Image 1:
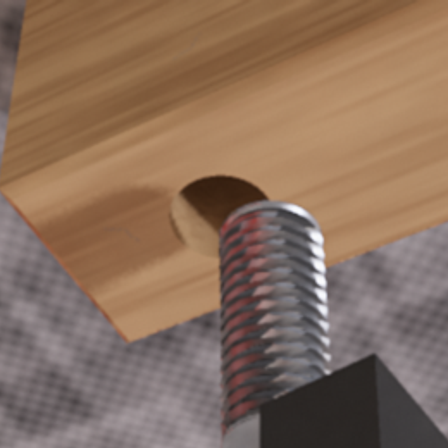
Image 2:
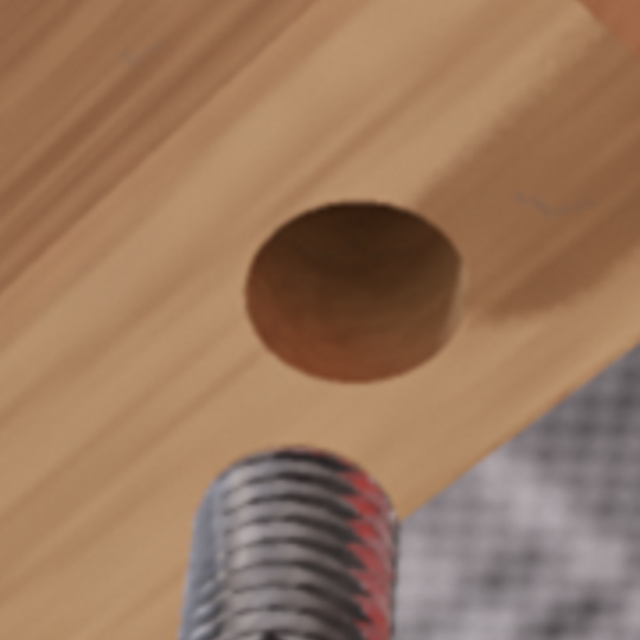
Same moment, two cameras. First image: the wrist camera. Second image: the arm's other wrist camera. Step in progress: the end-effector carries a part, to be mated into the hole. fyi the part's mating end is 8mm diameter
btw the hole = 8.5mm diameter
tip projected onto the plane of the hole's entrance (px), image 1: [270, 174]

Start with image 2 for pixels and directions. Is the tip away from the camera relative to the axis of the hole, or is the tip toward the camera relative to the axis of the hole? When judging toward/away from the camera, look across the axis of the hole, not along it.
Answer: away

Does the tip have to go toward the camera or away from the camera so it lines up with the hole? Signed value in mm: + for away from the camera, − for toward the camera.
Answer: -5.2
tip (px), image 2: [297, 526]
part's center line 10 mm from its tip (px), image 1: [274, 342]
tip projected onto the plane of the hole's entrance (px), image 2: [296, 405]
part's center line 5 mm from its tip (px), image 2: [289, 609]
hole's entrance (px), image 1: [222, 218]

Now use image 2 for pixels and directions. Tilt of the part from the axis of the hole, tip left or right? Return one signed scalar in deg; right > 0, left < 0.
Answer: 3

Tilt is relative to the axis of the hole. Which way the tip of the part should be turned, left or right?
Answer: It should be turned to the left.

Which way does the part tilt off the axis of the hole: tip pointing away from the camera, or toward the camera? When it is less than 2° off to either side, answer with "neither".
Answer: away

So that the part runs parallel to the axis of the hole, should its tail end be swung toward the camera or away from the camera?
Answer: away
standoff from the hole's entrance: 6.8 mm
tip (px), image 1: [270, 234]
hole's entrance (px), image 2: [356, 295]
